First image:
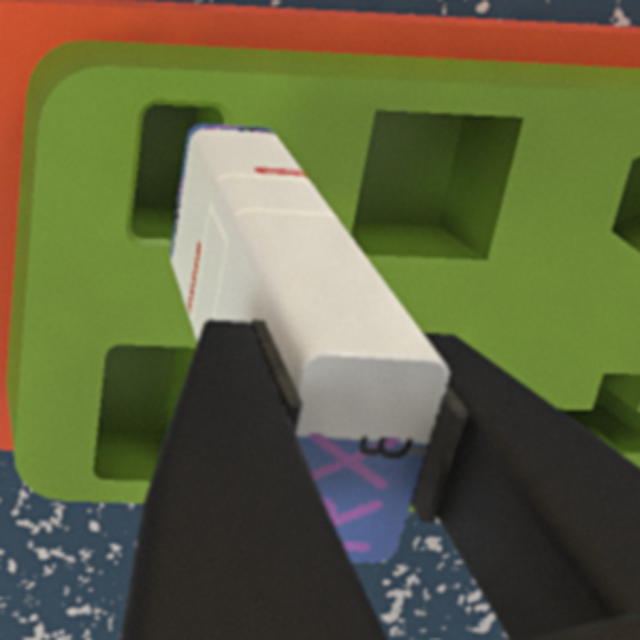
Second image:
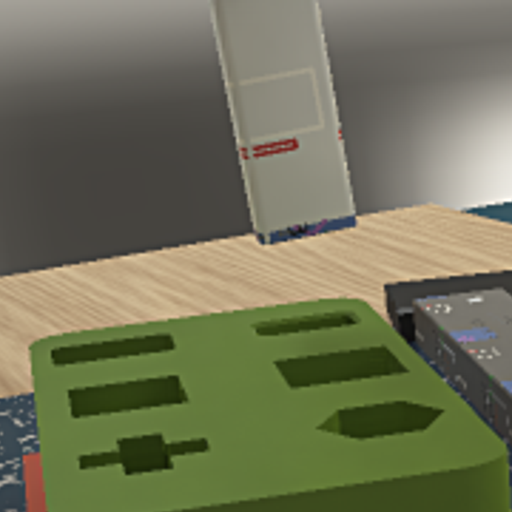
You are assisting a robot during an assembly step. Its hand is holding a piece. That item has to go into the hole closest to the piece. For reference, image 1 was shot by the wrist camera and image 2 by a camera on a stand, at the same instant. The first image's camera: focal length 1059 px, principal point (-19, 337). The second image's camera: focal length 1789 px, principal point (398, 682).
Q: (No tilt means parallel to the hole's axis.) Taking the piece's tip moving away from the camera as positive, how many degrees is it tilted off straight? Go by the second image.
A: -2°
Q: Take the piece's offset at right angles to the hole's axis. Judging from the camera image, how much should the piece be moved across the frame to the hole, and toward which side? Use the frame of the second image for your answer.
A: 2.7 mm toward the left
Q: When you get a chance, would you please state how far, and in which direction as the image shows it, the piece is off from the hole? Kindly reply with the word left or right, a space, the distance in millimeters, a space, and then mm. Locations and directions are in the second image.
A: right 2.7 mm
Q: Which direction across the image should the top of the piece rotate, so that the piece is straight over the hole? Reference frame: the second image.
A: Right
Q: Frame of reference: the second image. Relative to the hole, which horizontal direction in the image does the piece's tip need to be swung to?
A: Left
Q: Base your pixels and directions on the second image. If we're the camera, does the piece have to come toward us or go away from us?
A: away from us
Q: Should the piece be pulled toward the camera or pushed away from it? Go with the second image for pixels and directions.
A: pushed
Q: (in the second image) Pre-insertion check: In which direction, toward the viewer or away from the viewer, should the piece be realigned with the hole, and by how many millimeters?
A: Away from the viewer, 2.1 mm
